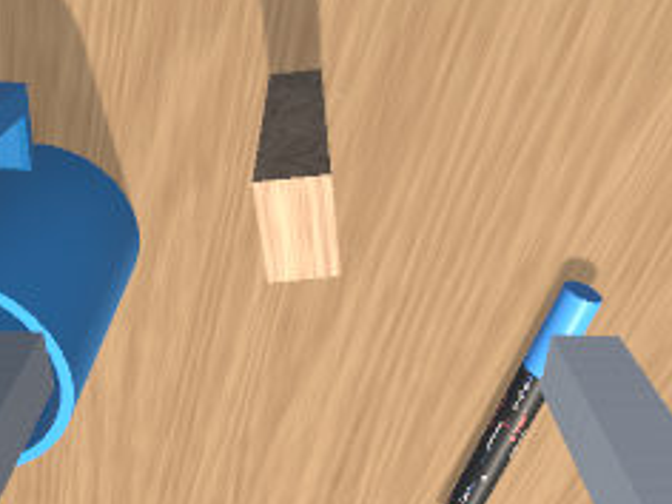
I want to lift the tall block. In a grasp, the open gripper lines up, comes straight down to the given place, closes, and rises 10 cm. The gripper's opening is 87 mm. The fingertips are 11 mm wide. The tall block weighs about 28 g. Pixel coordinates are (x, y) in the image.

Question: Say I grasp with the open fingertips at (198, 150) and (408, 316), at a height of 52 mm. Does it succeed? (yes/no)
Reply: no
